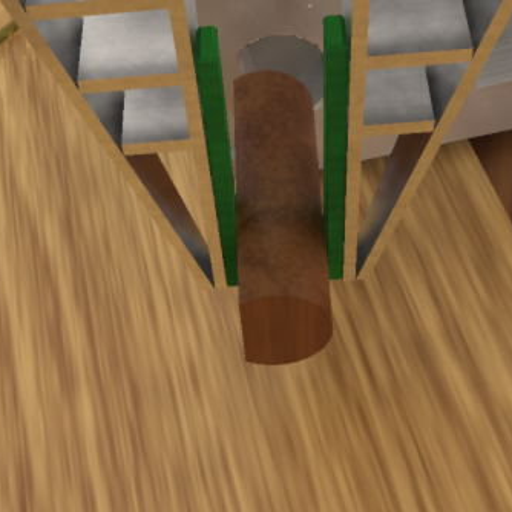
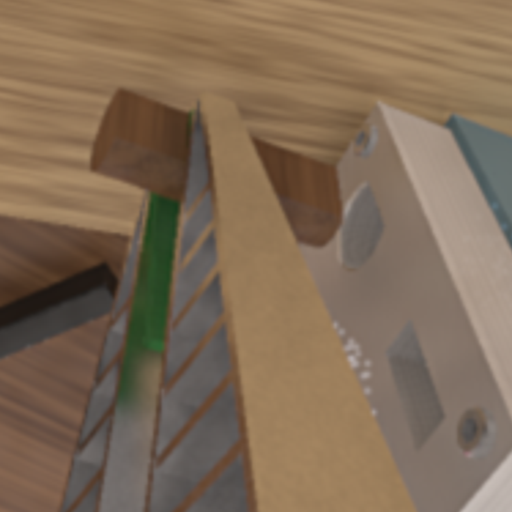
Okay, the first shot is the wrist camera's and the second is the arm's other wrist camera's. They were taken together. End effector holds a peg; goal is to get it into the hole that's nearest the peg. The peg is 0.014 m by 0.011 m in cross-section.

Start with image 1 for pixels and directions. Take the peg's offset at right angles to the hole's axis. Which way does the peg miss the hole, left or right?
left
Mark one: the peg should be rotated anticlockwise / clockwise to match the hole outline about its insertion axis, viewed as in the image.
anticlockwise
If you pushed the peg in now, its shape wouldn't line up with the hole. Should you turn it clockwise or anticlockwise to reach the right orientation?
Turn it anticlockwise.
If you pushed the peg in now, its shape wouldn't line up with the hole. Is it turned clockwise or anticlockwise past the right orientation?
It's turned clockwise past it.
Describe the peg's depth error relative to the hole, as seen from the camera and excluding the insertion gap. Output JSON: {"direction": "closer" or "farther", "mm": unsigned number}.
{"direction": "closer", "mm": 1}
